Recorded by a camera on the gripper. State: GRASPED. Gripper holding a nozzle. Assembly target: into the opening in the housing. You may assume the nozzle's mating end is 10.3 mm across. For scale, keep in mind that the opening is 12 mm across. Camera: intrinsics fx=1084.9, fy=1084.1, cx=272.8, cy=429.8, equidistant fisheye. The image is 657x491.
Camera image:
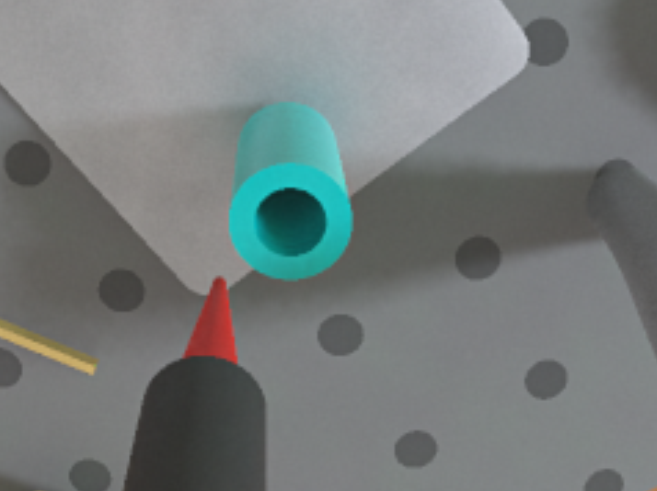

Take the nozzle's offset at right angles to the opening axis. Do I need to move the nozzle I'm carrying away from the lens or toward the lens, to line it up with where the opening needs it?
I need to move it toward the lens.
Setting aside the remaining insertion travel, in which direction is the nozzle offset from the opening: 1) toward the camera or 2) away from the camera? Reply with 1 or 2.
2
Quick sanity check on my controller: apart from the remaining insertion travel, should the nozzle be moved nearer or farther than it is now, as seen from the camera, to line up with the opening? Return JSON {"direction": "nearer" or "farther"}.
{"direction": "nearer"}
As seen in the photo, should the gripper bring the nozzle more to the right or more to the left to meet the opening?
It should bring it more to the right.
